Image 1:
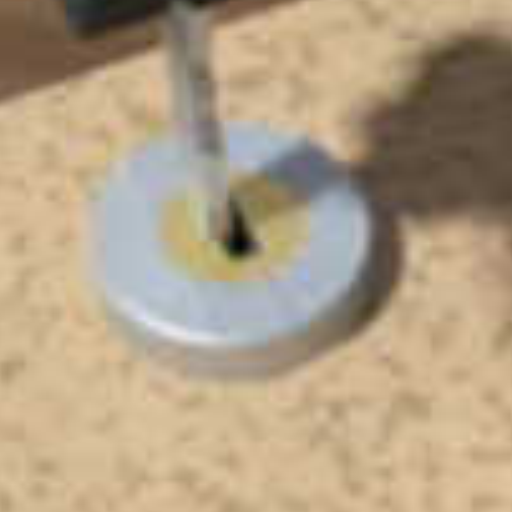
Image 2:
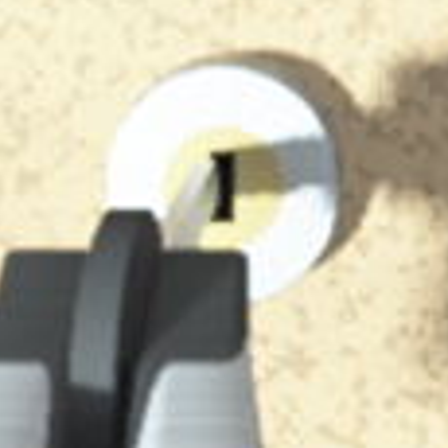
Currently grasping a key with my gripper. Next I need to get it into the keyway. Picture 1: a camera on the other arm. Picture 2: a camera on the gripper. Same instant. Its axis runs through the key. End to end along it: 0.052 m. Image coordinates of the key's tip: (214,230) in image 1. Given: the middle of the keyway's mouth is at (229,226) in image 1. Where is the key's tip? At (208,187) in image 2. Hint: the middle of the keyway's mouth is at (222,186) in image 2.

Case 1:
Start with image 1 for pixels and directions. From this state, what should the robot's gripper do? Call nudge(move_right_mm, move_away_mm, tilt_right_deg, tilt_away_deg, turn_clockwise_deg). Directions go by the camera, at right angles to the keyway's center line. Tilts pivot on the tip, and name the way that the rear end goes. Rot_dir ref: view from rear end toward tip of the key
nudge(1.3, 0.5, 2, 1, 1)
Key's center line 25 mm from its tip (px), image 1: (187,26)
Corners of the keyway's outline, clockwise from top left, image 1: (197,201), (227,190), (262,252), (232,263)
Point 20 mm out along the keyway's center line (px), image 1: (221,62)
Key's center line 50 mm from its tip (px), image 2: (96,403)
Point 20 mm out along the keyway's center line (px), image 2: (199,254)
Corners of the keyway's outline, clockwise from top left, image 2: (209,149), (236,150), (235,224), (208,223)
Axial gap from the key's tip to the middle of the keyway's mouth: 0.0 cm
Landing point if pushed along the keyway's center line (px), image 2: (208,186)
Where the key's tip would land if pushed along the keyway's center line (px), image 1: (214,232)

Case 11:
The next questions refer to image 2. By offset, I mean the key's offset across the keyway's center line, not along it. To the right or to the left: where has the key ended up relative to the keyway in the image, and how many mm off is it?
To the left, 1 mm

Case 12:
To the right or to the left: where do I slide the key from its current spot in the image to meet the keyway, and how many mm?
To the right, 1 mm
